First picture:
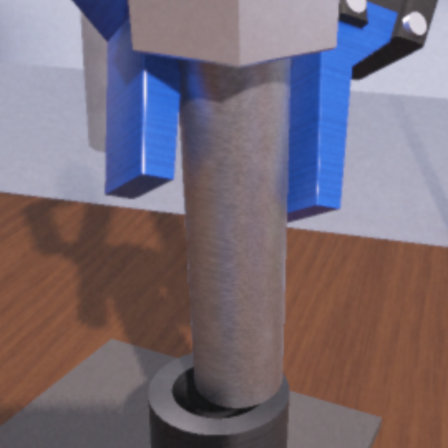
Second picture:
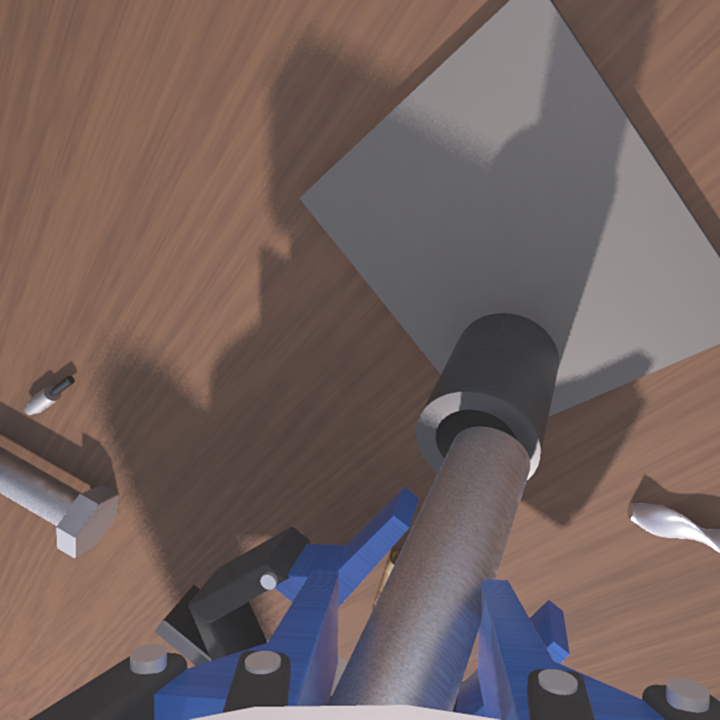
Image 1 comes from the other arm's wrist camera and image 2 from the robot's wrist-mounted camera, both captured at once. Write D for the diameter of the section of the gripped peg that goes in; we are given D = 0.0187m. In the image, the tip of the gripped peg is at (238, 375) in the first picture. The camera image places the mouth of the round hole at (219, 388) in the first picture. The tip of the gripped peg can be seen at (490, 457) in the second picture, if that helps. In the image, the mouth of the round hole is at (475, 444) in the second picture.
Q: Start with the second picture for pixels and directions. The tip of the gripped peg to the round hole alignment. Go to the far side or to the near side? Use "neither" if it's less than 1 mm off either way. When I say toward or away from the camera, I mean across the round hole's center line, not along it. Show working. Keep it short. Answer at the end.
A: The second picture: tip at (490, 457), round hole at (475, 444)
The first picture: tip at (238, 375), round hole at (219, 388)
Let g be the gap along the axis, d the offset away from the second picture's camera, and s the offset to the right in the second picture
s ≈ 4.1 mm
In the second picture it looks 1.7 mm out along the axis: 0.64 g + 0.77 d - 0.02 s = 1.7
In the first picture it looks 2.5 mm out along the axis: 0.81 g - 0.57 d + 0.12 s = 2.5
Solving: g = 2.6 mm, d = 0.2 mm
Final answer: neither

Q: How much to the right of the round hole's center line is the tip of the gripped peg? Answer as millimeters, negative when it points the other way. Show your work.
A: Tip at (490, 457), round hole at (475, 444)
Gap along the axis ≈ 2.6 mm
Pushed straight in, it lands at (492, 450)
Its miss has a component of 17.6 px right
Scale that way ≈ 4.32 px/mm
Offset = 17.6 / 4.32 = 4.1 mm
Final answer: 4.1

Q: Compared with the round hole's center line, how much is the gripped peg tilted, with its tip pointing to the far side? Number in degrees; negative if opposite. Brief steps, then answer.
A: Tip at (490, 457)
50 mm back along its center line: (413, 650)
If it were straight, that would be at (432, 641)
The difference has a component of 18.7 px to the far side
At about 3.31 px/mm, that's 18.7 / 3.31 = 5.6 mm
Its tail end leans asin(5.6 / 50) = 6° that way, so its tip points to the near side
Final answer: -6

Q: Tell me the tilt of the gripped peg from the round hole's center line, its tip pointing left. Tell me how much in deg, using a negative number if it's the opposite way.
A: -3
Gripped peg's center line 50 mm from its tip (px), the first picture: (235, 159)
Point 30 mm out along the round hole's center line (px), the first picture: (219, 260)
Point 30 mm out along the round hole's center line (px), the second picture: (444, 534)
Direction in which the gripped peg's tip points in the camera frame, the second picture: [0.43, -0.57, 0.70]
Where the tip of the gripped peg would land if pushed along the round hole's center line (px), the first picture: (238, 386)
